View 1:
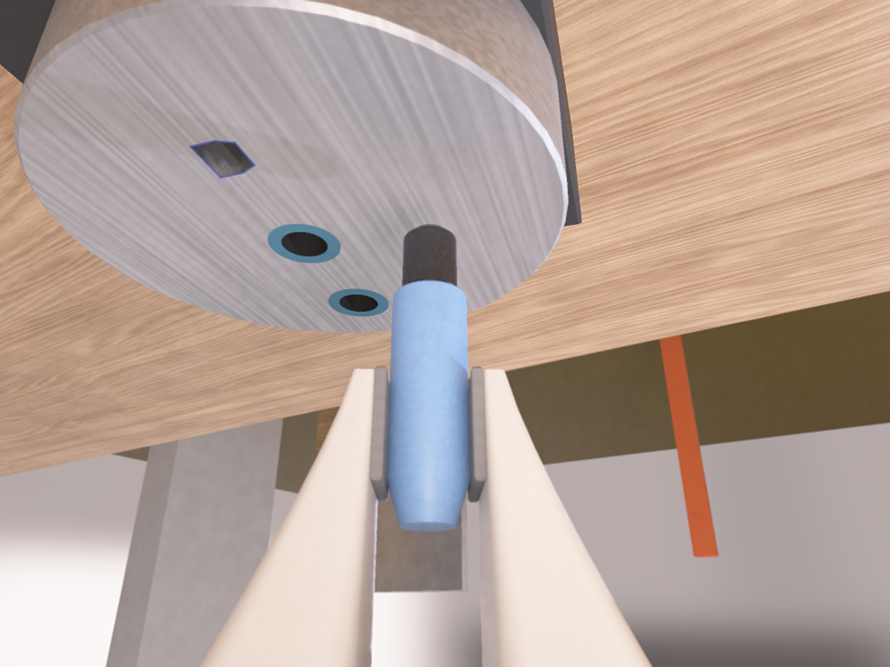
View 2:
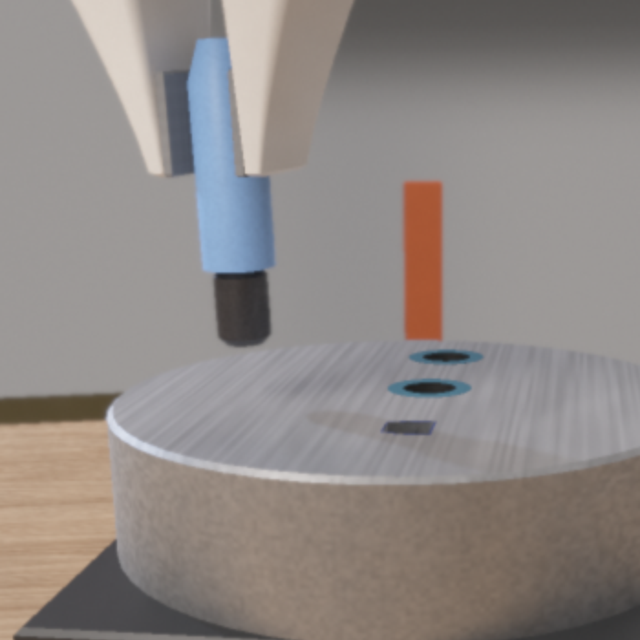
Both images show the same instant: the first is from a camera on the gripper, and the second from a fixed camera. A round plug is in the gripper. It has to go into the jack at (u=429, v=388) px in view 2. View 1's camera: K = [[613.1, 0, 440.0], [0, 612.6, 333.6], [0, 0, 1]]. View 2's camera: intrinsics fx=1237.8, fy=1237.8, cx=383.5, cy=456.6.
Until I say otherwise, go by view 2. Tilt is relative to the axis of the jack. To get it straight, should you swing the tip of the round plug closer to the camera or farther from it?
closer

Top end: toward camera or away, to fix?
away

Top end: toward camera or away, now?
toward

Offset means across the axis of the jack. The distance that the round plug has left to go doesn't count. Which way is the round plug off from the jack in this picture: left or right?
left

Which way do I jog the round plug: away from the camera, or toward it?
away

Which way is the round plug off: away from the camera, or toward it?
toward

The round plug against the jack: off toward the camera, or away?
toward the camera
